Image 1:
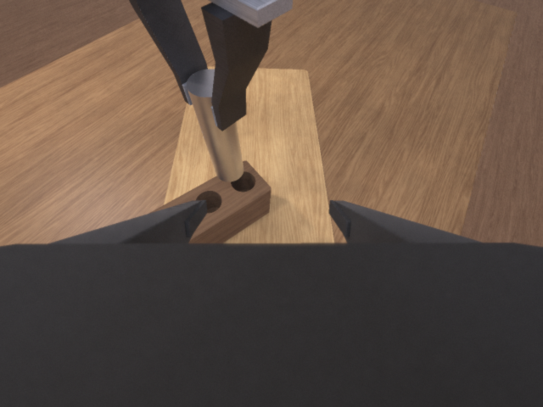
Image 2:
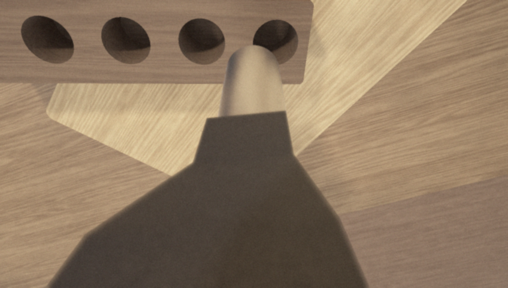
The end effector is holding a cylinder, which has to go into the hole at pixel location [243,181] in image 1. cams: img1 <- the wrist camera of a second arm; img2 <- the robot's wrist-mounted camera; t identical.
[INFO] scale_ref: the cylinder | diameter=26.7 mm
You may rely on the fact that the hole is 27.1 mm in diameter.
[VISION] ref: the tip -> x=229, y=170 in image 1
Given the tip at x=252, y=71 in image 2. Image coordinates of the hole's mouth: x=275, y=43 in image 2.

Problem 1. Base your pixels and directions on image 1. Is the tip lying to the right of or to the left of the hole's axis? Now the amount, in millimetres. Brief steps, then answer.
Tip at x=229, y=170, hole at x=243, y=181
Gap along the axis ≈ 34.5 mm
Pushed straight in, it lands at x=232, y=189
Its miss has a component of 11.3 px to the left
Scale that way ≈ 0.93 px/mm
Offset = 11.3 / 0.93 = 12.2 mm
Answer: Left, 12.2 mm

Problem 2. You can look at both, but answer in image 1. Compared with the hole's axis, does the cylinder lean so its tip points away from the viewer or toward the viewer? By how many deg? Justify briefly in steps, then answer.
If it were straight, the cylinder would be seen about 38° from end-on
It's seen about 37° from end-on
Its back end leans 38 - 37 = 1° toward the viewer, so its tip points away from the viewer
Answer: Away, 1°

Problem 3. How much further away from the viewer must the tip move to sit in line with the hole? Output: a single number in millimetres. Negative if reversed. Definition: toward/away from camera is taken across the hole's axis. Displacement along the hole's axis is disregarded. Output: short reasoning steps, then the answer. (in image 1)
Image 1: tip at x=229, y=170, hole at x=243, y=181
Image 2: tip at x=252, y=71, hole at x=275, y=43
Let g be the gap along the axis, d the offset away from image 1's camera, and s the offset to the right in image 1
s ≈ -12.1 mm
In image 1 it looks 11.8 mm out along the axis: 0.57 g + 0.82 d + 0.03 s = 11.8
In image 2 it looks 8.8 mm out along the axis: 0.34 g - 0.6 d + 0.72 s = 8.8
Solving: g = 34.9 mm, d = -9.4 mm
Answer: +9.4

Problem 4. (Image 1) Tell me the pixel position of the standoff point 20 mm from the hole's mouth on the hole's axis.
x=242, y=170

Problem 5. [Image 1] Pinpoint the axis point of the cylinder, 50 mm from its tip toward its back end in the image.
x=220, y=131

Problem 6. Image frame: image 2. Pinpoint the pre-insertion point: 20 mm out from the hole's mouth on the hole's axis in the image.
x=279, y=56

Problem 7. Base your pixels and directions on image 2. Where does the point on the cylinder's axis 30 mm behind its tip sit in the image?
x=252, y=101

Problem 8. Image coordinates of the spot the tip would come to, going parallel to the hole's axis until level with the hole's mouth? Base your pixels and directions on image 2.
x=249, y=47
